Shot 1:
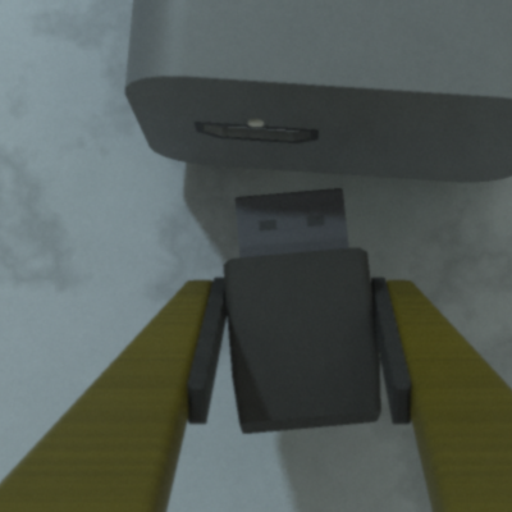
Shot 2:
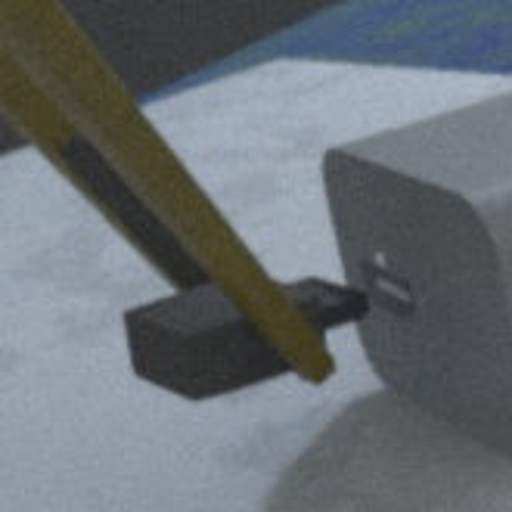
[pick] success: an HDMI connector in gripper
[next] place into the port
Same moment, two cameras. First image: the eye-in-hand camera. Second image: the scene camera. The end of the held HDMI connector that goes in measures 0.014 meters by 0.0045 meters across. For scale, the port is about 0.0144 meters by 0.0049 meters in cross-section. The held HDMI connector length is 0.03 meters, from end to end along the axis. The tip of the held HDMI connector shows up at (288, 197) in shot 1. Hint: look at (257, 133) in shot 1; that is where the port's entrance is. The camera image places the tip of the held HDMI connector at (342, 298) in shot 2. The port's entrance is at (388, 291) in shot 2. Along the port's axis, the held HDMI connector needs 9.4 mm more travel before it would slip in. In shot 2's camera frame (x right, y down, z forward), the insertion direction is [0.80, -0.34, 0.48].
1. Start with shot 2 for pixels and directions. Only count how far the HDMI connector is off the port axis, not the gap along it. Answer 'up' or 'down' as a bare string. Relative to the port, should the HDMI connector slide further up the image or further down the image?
down
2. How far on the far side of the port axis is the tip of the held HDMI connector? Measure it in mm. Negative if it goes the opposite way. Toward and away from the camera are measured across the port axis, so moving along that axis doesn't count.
-6
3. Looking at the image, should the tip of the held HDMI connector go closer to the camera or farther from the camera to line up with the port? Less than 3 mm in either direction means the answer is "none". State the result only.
Farther
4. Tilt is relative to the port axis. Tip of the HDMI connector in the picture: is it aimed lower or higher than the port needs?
lower
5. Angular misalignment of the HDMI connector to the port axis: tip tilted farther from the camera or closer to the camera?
Farther
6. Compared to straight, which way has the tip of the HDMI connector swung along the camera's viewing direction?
Away from the camera
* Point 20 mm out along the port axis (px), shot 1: (246, 278)
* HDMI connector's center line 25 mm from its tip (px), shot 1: (306, 384)
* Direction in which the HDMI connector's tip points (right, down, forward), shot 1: [-0.09, -0.97, 0.24]
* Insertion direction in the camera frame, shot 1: [0.07, -0.99, 0.14]
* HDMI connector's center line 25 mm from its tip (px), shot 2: (190, 345)
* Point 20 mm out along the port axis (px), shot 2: (268, 336)
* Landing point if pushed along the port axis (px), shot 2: (399, 277)
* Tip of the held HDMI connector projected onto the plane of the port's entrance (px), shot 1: (293, 128)
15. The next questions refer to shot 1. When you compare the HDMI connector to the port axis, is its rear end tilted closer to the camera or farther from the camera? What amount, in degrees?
Closer, 7 degrees
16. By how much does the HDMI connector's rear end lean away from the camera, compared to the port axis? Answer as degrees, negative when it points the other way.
-7
